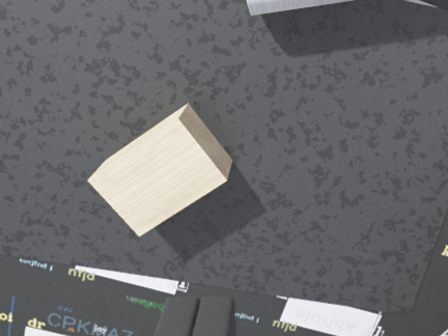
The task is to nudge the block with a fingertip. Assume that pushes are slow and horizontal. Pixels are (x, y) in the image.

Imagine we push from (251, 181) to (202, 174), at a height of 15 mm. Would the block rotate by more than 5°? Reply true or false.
true
